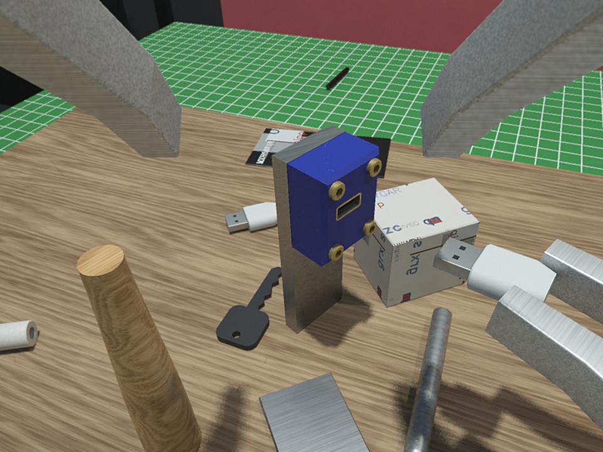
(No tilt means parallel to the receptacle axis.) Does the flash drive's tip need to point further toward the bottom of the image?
No
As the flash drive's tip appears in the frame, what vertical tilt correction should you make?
Tip tilted up
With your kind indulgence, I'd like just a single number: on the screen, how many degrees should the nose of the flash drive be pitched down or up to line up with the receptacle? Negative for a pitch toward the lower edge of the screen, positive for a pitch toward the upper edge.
+8.0°
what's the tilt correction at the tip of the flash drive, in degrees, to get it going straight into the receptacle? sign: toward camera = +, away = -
-5.2°
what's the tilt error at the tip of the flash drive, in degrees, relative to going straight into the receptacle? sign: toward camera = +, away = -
+5.2°
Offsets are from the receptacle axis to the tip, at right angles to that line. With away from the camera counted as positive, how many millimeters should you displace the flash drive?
1.6 mm
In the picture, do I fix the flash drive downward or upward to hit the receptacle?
Fix it downward in the picture.
